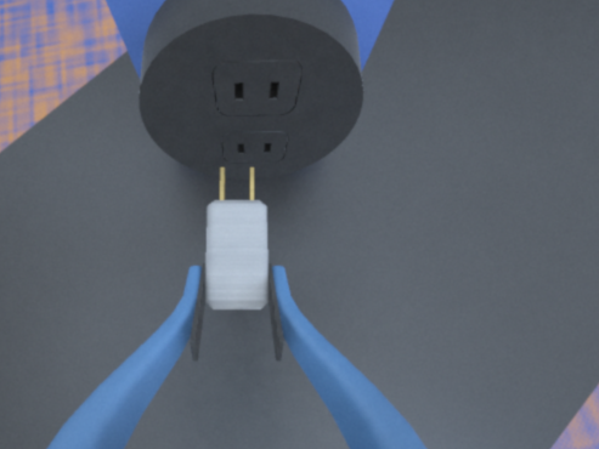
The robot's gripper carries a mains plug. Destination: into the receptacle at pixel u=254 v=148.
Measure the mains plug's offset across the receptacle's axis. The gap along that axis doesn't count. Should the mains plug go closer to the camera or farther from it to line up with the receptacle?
Farther
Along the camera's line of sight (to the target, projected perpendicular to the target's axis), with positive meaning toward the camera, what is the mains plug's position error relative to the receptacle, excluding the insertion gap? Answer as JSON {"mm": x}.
{"mm": 9.6}
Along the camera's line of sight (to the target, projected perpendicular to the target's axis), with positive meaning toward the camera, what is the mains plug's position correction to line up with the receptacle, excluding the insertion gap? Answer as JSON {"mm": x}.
{"mm": -9.6}
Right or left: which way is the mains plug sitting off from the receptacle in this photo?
left
